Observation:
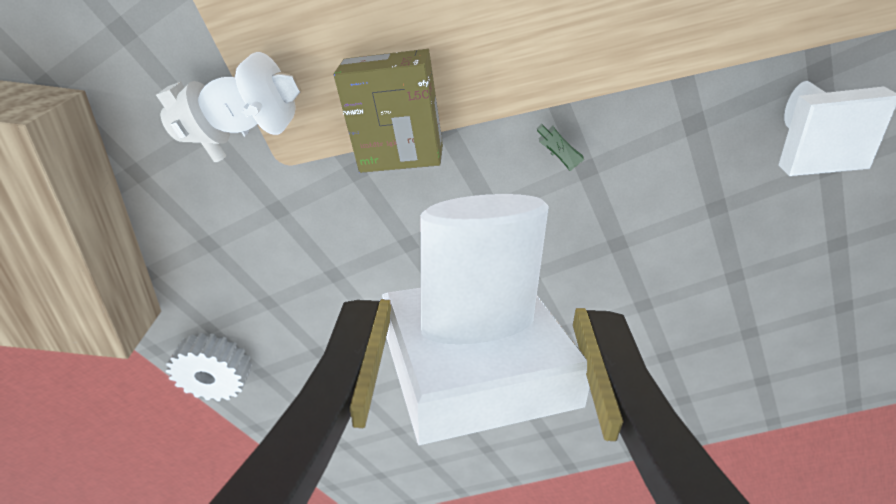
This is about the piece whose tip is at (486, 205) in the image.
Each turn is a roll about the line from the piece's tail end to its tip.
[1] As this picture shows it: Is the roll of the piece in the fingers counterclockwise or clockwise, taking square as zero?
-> Counterclockwise
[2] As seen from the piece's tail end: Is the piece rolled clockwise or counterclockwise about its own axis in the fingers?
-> Clockwise
